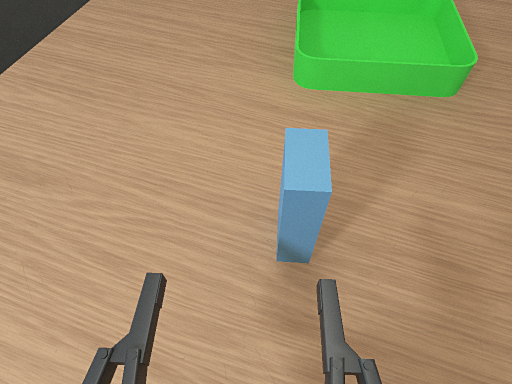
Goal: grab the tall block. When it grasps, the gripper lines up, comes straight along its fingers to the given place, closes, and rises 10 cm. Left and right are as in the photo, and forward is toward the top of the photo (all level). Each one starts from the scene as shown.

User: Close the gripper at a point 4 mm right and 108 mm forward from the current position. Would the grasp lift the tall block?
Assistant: No.

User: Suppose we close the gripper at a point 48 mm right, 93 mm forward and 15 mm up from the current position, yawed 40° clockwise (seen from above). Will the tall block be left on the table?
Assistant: Yes.

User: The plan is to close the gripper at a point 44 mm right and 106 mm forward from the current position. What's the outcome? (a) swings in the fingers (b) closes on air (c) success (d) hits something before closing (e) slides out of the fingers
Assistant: c

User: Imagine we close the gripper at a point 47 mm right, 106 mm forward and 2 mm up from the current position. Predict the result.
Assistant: It's held firmly, and lifts cleanly.

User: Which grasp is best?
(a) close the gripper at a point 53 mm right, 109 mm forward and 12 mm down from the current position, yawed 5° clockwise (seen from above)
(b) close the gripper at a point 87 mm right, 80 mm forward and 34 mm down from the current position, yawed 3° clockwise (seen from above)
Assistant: (a)

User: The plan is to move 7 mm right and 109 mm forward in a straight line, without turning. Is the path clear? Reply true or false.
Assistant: false

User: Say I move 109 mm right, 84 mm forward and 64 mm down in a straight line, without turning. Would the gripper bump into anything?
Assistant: Yes.
